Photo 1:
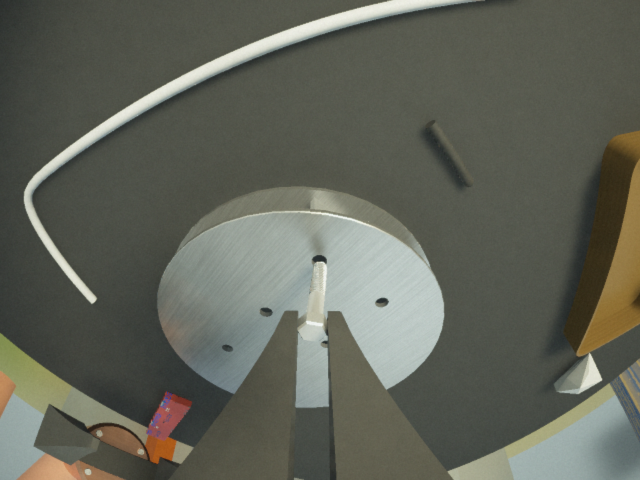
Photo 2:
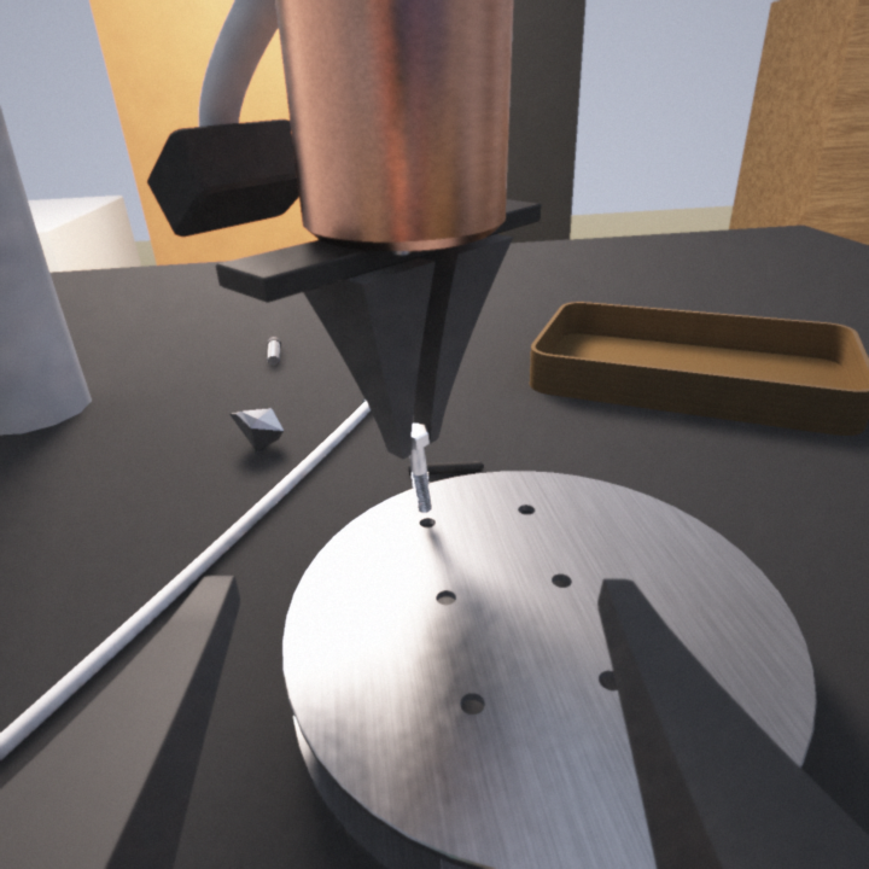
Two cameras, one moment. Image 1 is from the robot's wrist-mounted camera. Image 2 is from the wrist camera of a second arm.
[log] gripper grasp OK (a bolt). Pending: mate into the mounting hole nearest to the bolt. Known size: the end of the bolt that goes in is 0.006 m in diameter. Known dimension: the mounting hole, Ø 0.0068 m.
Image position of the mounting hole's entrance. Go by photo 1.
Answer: (319, 261)
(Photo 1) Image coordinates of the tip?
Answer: (320, 267)
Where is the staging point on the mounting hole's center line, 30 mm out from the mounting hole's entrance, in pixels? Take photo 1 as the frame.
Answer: (319, 311)
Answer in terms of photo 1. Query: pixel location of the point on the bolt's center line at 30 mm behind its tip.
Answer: (313, 320)
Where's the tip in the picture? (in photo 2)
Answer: (424, 509)
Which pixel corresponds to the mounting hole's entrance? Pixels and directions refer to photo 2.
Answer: (427, 522)
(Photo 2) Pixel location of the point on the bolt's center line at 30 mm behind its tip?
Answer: (415, 444)
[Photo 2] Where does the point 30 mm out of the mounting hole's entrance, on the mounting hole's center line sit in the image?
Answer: (423, 456)
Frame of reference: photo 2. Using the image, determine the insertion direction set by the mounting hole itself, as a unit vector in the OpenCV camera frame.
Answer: [0.04, 0.87, 0.49]
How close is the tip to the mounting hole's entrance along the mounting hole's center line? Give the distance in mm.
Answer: 5.7 mm
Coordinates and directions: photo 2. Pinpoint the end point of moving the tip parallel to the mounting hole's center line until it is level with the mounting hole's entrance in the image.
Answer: (425, 521)
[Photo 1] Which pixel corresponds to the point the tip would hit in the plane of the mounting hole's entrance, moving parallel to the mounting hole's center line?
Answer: (320, 259)
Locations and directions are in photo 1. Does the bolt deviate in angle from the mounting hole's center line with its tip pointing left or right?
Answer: right
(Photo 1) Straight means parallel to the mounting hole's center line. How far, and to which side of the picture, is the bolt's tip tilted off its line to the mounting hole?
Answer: 5° to the right
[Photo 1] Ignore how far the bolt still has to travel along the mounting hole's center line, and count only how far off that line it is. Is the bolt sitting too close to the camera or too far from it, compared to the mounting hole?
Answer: Too close
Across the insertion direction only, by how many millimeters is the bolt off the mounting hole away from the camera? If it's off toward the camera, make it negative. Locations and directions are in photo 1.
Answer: -1.2 mm
